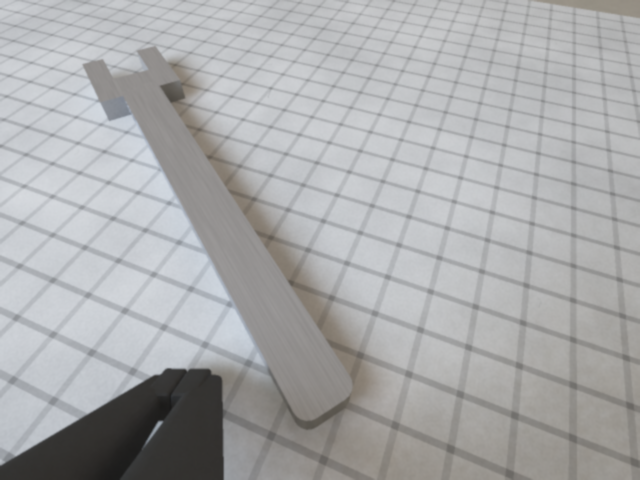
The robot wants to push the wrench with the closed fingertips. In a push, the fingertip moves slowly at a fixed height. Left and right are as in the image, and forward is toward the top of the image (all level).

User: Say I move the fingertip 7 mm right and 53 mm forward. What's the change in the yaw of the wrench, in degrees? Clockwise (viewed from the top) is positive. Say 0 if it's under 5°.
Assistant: -10
